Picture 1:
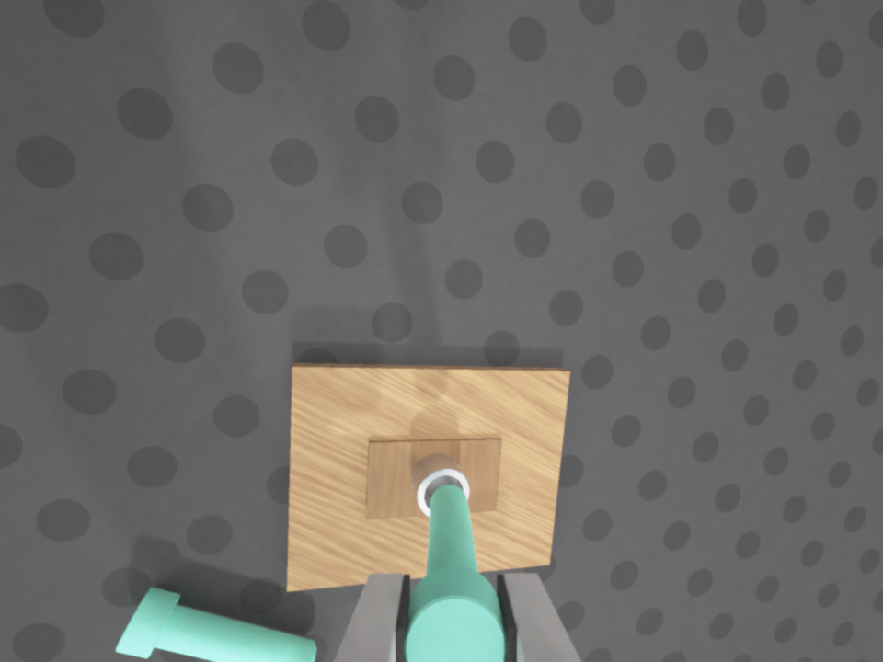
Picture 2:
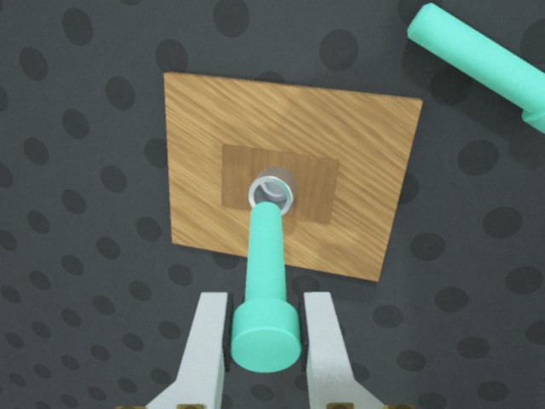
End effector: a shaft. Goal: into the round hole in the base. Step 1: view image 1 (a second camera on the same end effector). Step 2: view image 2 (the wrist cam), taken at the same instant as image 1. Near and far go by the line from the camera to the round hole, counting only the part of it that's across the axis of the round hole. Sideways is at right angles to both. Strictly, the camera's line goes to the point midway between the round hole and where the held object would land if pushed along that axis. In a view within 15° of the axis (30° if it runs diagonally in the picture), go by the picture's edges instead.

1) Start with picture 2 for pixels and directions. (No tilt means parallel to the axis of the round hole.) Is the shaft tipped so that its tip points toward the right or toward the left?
Its tip points toward the left.
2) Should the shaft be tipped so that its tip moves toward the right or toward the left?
Its tip should move toward the right.
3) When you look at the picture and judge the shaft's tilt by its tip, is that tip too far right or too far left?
The tip is too far left.
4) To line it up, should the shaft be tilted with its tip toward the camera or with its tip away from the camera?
Tilt it 1.7° with its tip away from the camera.
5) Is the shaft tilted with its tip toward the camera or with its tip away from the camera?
It's tilted 1.7° with its tip toward the camera.
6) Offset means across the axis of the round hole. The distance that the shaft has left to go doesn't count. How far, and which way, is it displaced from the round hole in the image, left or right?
1.8 mm right
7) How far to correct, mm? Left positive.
1.8 mm
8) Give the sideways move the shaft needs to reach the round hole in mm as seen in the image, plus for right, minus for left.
-1.8 mm
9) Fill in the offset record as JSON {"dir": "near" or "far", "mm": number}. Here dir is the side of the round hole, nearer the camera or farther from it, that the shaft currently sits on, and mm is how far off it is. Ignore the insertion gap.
{"dir": "far", "mm": 2.7}
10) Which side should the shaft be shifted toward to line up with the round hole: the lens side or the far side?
the lens side
